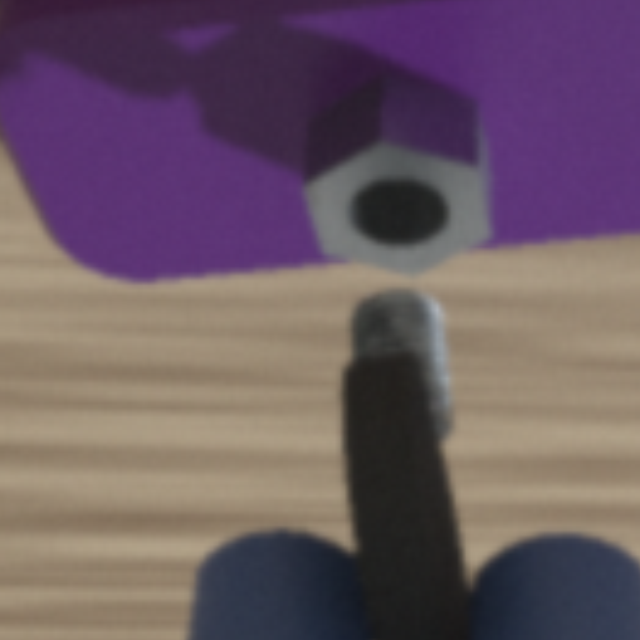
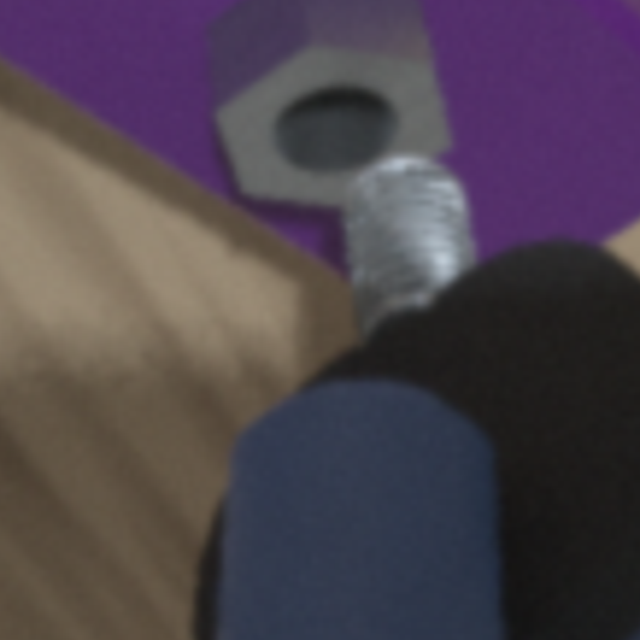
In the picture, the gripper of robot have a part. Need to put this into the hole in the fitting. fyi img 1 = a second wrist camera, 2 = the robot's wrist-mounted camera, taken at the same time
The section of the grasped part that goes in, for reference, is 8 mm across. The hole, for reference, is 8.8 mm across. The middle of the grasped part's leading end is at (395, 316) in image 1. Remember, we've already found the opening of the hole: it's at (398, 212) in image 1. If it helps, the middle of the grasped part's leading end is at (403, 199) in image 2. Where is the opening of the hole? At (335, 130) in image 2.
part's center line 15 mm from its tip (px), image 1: (408, 464)
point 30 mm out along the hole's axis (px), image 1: (391, 510)
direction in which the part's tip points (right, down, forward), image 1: [-0.06, -0.75, 0.66]
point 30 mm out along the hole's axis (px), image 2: (398, 527)
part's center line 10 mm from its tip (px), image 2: (420, 319)
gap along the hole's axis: 8 mm
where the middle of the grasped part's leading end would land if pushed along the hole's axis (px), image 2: (385, 105)
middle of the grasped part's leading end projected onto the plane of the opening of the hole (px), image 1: (397, 243)
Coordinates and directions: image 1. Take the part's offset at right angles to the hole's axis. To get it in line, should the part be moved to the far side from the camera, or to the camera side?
To the camera side, 4 mm.
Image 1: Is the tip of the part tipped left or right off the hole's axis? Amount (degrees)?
4.8 degrees left
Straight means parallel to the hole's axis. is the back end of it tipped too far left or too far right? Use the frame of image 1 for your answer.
right
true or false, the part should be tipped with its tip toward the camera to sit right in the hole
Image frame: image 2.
true
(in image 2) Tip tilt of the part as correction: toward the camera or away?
As correction, the tip should be tilted 4.5° toward the camera.
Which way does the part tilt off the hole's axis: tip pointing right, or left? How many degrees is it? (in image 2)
1.8 degrees right
